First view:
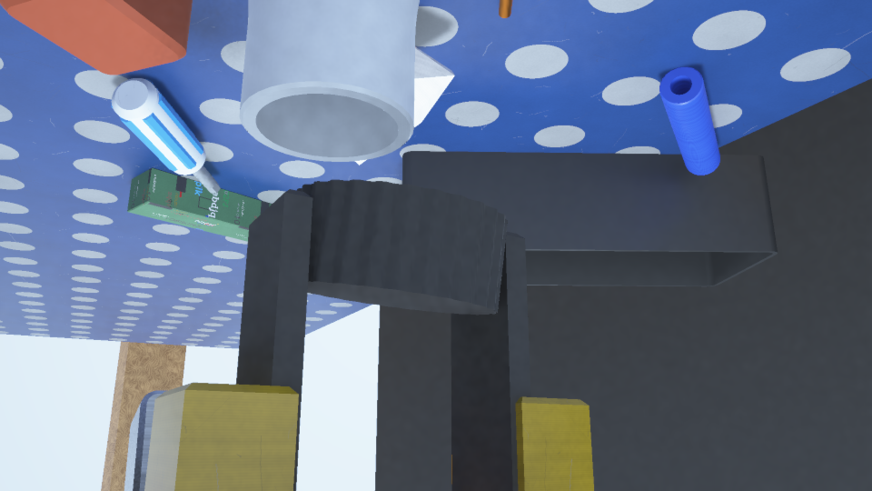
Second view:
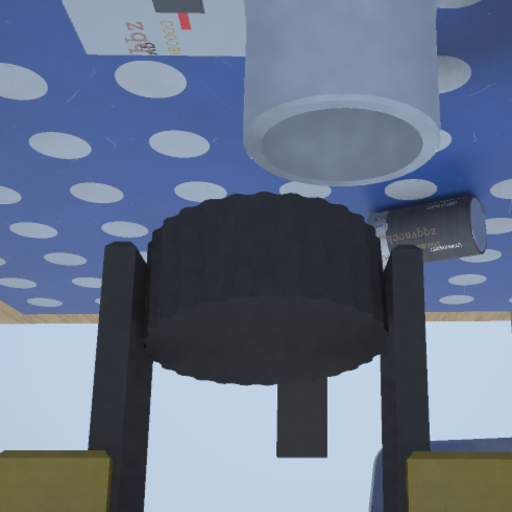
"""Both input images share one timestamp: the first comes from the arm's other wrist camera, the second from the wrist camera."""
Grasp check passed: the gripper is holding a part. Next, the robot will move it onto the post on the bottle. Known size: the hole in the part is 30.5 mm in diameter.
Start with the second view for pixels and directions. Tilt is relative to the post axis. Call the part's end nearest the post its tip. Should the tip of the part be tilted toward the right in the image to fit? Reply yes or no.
yes

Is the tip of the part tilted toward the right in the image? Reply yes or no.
no

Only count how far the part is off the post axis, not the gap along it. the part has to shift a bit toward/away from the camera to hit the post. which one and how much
toward, 6.3 mm

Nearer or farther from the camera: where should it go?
nearer

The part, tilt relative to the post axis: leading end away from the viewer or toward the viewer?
Away

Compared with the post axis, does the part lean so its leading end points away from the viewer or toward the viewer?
Away

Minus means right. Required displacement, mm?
-11.3 mm

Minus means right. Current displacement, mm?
11.3 mm
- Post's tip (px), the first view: (328, 128)
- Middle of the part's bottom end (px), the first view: (402, 210)
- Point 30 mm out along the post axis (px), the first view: (319, 301)
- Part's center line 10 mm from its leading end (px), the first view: (394, 269)
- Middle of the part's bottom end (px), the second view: (265, 254)
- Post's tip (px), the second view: (341, 148)
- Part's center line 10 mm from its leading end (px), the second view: (266, 315)
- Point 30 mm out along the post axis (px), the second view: (343, 346)
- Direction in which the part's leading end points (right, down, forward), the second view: [-0.05, -0.90, 0.43]
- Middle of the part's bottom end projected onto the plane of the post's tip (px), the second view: (267, 165)
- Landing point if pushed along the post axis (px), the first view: (403, 129)

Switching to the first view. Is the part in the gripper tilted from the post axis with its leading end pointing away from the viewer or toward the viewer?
Toward

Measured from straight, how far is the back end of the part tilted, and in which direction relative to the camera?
7°, away from the camera
